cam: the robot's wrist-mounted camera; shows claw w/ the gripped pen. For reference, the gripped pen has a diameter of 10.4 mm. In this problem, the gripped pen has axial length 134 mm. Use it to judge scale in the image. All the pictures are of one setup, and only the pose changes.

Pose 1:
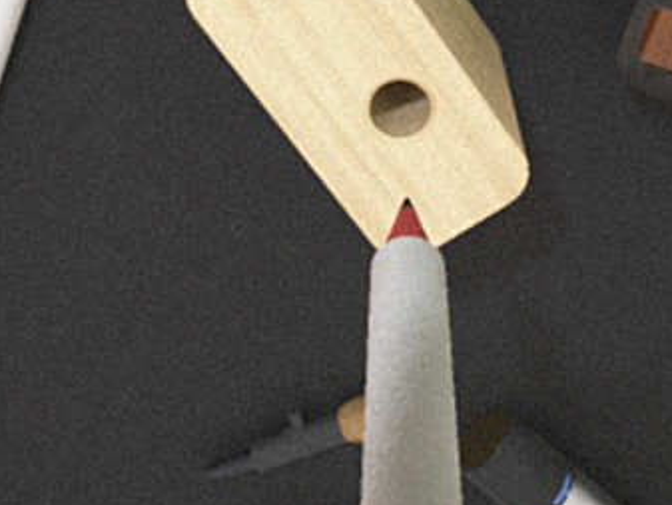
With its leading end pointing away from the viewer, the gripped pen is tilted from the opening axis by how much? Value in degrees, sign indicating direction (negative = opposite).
0.0
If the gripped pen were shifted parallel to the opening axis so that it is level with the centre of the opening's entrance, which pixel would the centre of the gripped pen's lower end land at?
[405, 105]

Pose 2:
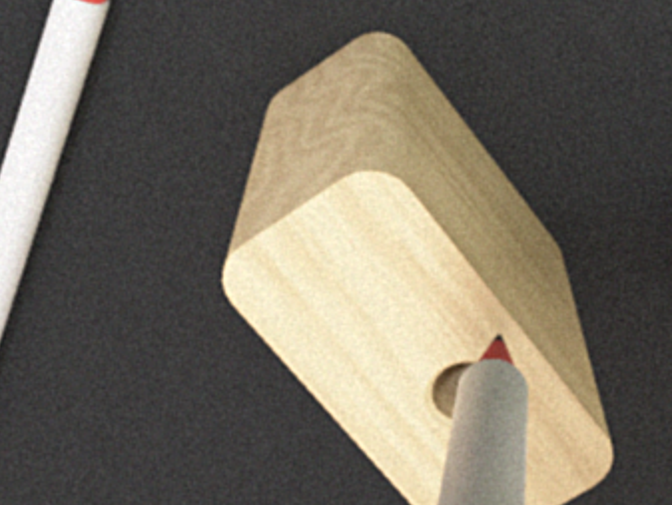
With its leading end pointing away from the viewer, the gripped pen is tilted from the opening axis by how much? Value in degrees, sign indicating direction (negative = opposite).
12.2
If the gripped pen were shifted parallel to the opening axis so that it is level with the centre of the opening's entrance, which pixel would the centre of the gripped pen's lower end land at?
[498, 333]

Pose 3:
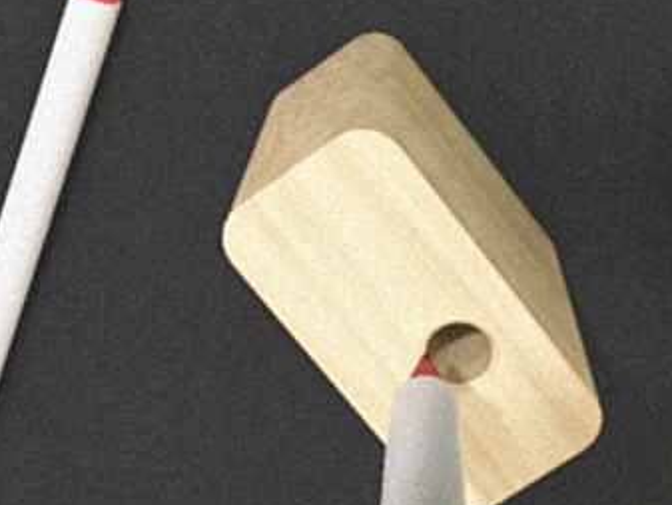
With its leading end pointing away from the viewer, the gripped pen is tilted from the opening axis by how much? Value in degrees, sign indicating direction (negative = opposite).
8.2
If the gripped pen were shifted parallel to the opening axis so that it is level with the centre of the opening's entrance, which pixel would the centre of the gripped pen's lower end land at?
[425, 327]

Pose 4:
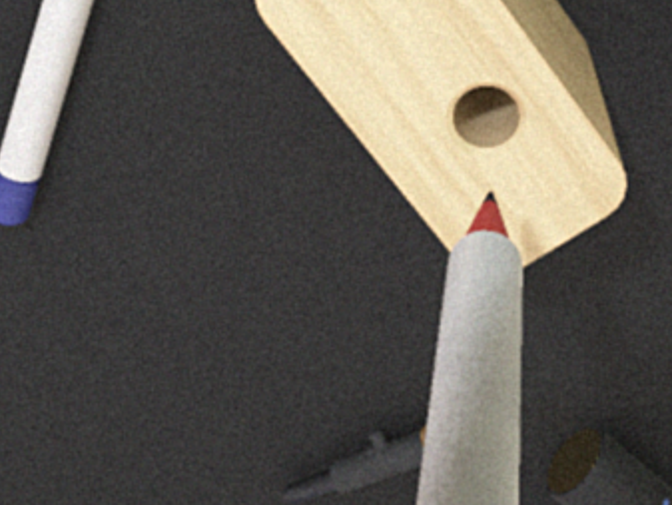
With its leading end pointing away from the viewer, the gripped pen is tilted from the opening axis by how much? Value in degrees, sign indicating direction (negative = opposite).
-0.1
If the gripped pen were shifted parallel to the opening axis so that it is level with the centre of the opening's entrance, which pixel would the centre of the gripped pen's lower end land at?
[487, 131]

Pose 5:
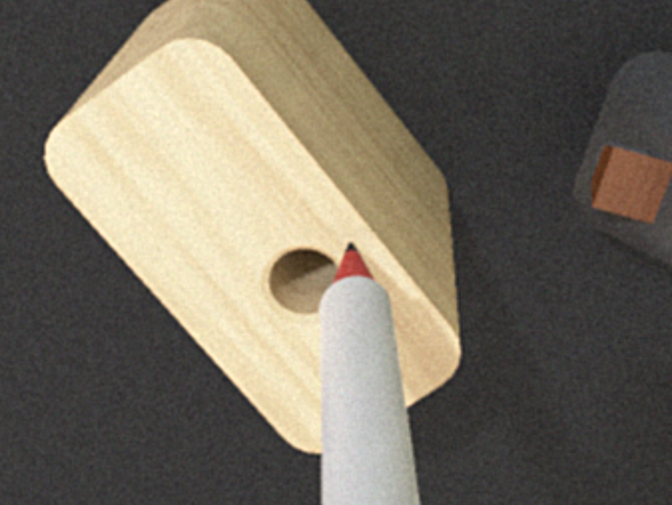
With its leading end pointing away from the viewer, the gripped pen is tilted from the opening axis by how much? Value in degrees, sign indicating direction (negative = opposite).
1.3
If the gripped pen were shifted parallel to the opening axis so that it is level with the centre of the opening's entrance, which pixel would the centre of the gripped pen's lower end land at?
[350, 244]

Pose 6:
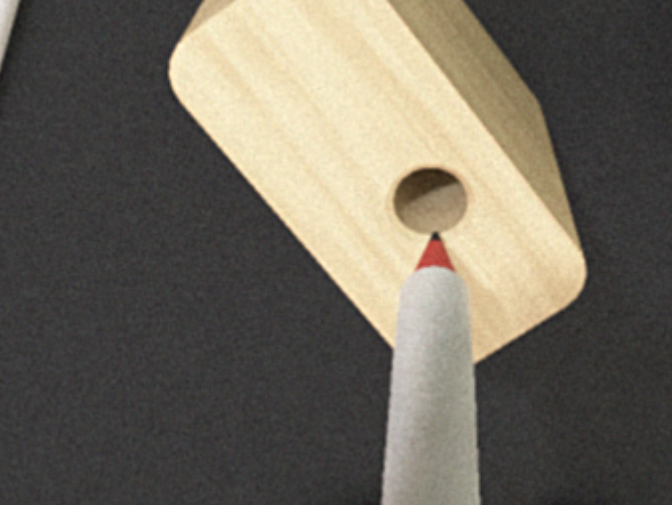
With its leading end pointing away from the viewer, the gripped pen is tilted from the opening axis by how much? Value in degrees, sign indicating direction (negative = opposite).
2.3
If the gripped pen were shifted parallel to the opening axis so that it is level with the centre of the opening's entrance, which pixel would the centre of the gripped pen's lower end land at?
[435, 232]
